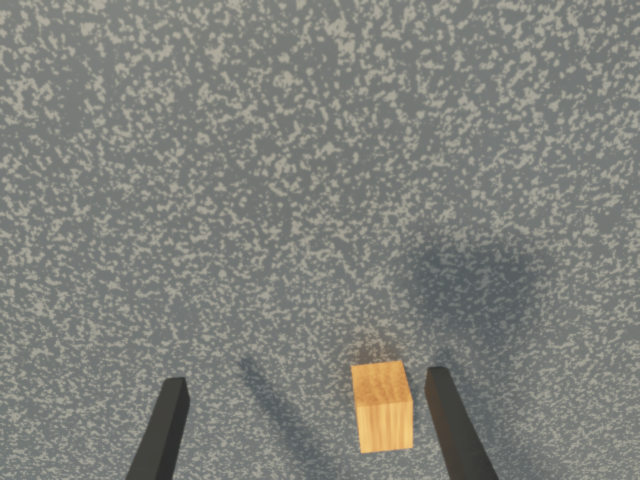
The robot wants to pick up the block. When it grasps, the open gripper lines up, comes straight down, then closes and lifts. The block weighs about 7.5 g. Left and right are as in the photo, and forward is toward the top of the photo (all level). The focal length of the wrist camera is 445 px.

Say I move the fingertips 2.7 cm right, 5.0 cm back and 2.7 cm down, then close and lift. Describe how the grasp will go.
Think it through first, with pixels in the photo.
Open fingertips: [284, 414] and [458, 406]
Their height above the table: 0.8 cm
Way in: clear.
The fingers overlap it by 1.2 cm from their tips.
Width at the pads: 2.0 cm
Once gripped, the pads press on it head-on.
Weight: about 7.5 g
Center of mass: [381, 406], 0.5 cm horizontally from the middle of where it's gripped
The pads can hold that.
Answer: It's held firmly, and lifts cleanly.

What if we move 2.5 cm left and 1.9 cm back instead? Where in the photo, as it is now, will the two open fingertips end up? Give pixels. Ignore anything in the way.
[119, 429] and [345, 419]

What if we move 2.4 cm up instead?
[168, 461] and [448, 448]
